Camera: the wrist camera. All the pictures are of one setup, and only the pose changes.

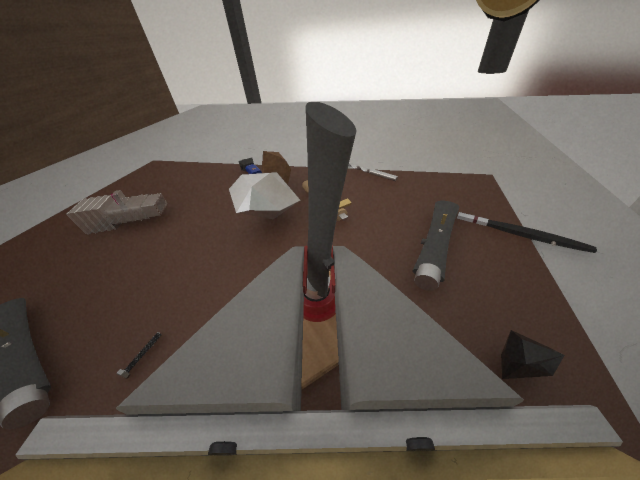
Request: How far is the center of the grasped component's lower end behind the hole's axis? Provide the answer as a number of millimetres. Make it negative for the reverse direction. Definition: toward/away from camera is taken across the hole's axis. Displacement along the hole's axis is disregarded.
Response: -1.5
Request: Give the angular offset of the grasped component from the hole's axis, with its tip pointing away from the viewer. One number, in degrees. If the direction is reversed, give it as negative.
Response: +12
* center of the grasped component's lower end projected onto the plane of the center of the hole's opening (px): (316, 292)
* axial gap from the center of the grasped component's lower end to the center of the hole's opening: 3.9 mm

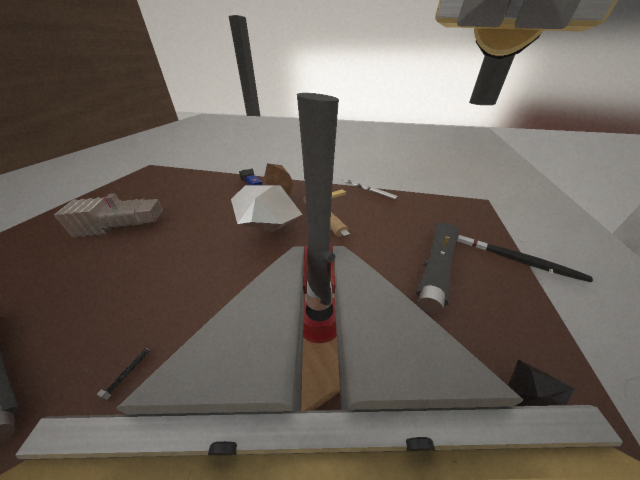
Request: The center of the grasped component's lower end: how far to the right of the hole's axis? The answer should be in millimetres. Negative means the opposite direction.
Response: -0.1
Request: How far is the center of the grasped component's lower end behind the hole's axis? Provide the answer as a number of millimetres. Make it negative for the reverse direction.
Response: +0.1
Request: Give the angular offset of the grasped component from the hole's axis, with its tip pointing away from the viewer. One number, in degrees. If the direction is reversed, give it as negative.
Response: 0
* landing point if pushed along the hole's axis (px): (319, 308)
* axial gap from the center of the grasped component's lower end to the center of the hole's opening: 7.1 mm

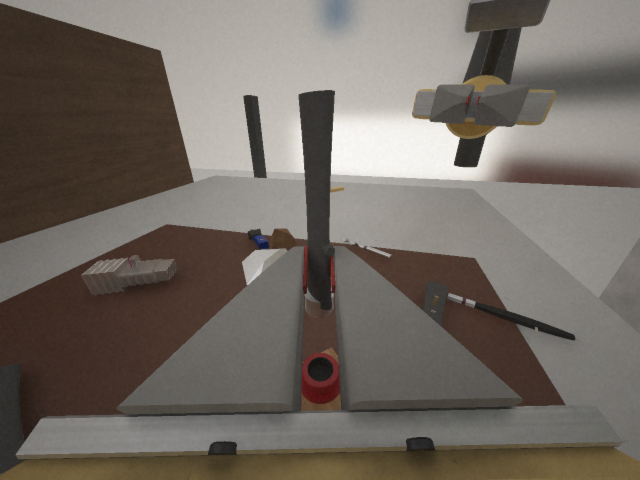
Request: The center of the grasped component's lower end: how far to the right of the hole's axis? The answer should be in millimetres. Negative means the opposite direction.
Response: 0.0
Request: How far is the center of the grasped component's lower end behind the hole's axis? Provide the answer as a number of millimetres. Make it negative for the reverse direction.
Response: 0.0
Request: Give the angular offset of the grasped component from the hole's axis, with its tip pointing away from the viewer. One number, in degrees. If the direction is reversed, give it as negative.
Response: 0
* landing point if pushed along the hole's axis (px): (320, 368)
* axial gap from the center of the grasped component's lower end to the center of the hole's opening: 41.1 mm
